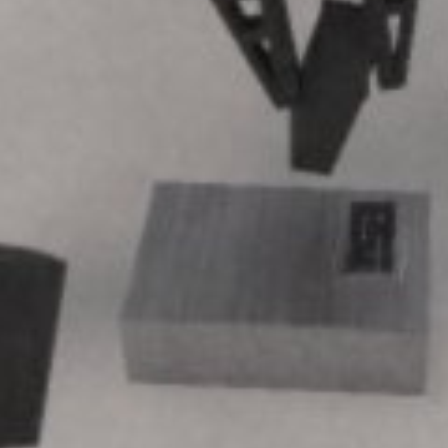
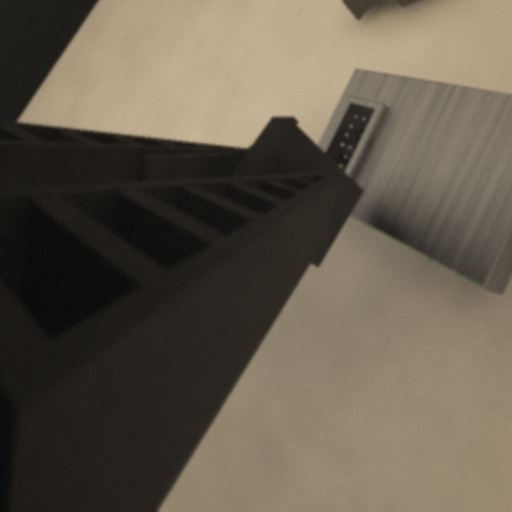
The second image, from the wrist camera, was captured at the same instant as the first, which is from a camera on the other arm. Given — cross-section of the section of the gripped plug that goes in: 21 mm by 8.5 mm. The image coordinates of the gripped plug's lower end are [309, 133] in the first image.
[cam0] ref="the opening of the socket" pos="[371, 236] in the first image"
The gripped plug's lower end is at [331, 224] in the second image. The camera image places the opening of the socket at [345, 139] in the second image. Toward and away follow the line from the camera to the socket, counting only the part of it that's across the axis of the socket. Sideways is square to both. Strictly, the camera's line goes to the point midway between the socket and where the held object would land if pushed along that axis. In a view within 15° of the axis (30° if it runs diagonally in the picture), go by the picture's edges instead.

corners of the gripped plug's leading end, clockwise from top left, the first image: [290, 89], [329, 97], [330, 177], [288, 170]
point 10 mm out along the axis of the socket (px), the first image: [372, 195]
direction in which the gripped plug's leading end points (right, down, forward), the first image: [-0.30, 0.52, 0.80]
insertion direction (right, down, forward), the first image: [-0.02, 0.73, 0.68]
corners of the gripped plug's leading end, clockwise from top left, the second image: [342, 186], [365, 191], [319, 268], [298, 256]
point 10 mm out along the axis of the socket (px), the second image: [326, 125]
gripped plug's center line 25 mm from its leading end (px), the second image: [259, 163]
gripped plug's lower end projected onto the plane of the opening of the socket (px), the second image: [348, 230]
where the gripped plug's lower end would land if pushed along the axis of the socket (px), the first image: [310, 164]
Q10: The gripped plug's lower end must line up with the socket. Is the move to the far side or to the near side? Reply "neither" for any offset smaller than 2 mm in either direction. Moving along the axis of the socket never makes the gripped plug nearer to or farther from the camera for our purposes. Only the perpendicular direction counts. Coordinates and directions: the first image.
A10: near side
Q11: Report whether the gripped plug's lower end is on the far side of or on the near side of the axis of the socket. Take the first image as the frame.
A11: far side
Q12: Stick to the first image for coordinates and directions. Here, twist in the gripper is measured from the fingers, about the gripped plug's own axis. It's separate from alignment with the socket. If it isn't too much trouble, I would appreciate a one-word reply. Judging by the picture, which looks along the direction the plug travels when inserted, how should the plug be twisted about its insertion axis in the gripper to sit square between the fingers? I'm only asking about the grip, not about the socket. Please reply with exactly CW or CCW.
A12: CCW
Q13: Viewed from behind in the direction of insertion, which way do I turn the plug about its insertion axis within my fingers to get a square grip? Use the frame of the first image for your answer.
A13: Anticlockwise
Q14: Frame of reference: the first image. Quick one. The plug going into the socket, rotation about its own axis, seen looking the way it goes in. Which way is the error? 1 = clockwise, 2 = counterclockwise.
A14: 2
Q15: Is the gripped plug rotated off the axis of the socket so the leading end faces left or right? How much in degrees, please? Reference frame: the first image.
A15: left, 15.6°
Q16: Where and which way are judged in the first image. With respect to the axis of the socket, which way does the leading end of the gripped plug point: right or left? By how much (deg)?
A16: left, 15.6°
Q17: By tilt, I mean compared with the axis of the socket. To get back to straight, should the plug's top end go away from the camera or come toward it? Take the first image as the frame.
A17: Away
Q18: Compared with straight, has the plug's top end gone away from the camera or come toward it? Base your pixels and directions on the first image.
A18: Toward
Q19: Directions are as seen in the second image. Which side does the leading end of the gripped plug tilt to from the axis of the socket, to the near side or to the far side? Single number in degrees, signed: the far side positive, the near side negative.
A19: -17.8
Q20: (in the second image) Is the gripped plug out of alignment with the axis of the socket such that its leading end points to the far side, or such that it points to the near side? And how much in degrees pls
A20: near side, 17.8°
